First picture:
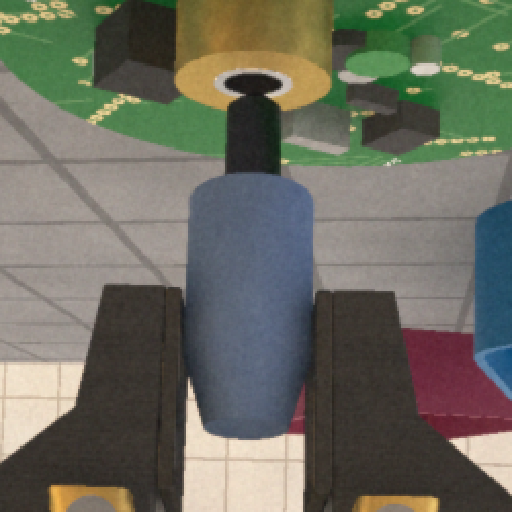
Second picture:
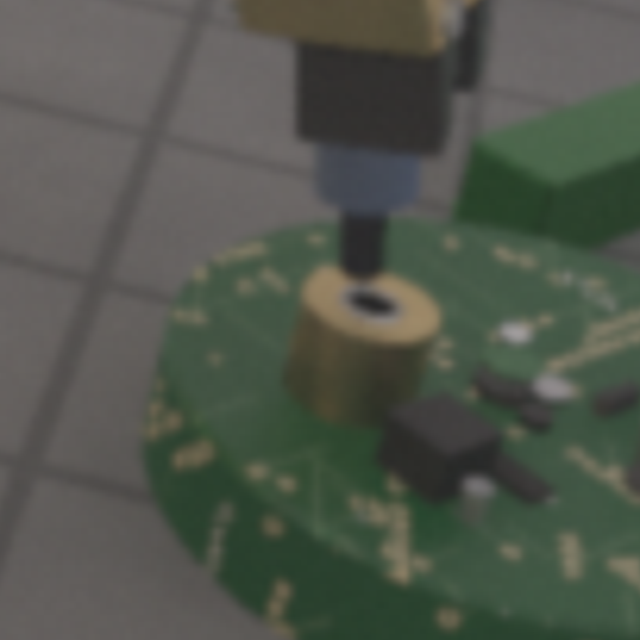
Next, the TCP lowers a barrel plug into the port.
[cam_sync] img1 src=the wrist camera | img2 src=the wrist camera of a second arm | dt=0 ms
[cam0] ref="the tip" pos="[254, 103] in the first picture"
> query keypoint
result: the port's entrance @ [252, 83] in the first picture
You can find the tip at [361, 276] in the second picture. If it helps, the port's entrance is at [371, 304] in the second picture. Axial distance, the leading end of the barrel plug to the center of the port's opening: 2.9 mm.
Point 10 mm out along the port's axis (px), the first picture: [250, 179]
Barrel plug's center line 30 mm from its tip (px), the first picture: [246, 387]
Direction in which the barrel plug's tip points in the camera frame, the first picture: [0.03, -0.96, 0.27]
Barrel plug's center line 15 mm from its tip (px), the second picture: [366, 159]
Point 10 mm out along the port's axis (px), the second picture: [391, 230]
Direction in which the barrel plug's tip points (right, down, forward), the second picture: [-0.01, 0.94, 0.34]
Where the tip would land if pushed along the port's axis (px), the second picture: [355, 298]
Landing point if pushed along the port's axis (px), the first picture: [255, 76]
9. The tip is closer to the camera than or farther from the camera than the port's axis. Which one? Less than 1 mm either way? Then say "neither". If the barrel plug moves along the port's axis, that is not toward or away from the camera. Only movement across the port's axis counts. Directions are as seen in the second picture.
neither
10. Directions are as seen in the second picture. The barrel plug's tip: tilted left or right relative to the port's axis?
Right
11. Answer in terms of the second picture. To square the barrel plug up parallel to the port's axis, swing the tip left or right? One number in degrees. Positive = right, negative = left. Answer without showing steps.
-11
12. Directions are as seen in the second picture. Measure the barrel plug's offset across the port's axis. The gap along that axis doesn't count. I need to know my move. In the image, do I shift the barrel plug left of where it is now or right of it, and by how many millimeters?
Right of it, 2.0 mm
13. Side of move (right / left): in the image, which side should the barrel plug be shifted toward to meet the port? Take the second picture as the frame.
Right
